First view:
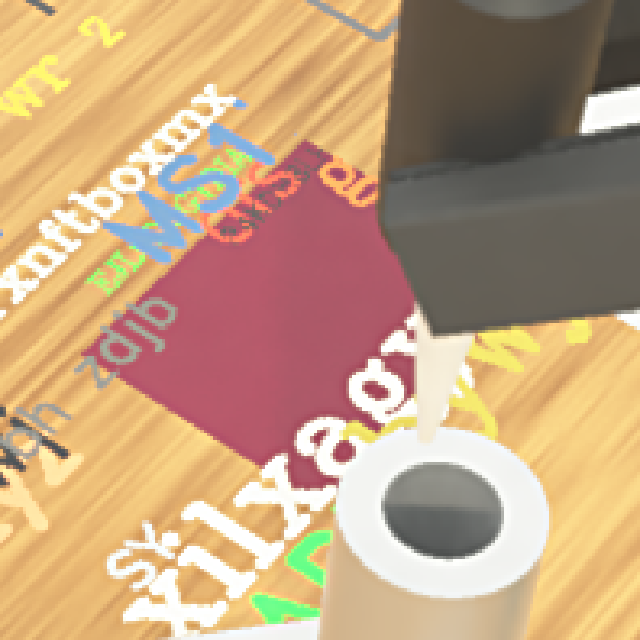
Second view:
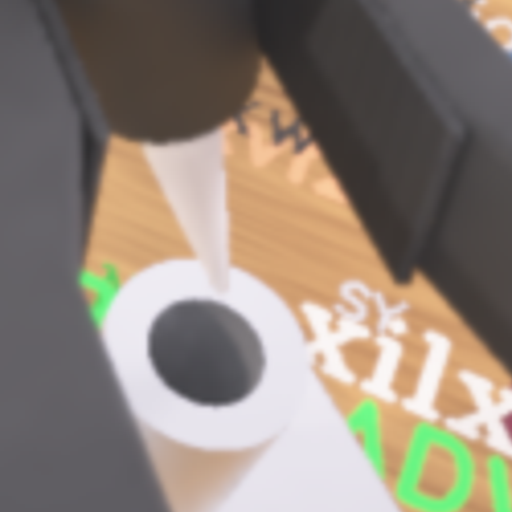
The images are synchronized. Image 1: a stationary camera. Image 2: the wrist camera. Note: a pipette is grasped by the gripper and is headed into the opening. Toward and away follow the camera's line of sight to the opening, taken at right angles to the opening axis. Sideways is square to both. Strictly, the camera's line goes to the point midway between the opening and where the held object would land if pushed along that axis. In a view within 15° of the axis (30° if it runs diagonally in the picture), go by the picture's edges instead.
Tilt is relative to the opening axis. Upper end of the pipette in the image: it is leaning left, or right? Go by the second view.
left
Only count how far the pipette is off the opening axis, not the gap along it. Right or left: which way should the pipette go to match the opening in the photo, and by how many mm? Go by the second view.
Right, 1.9 mm
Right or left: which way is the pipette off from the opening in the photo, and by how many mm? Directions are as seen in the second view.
Left, 1.9 mm
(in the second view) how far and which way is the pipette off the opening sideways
1.9 mm left
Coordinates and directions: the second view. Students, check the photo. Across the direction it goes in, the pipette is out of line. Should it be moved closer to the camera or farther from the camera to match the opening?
Closer
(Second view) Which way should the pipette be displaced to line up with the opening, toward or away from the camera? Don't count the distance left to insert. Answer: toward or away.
toward
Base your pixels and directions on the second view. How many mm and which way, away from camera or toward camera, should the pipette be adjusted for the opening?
2.2 mm toward the camera.
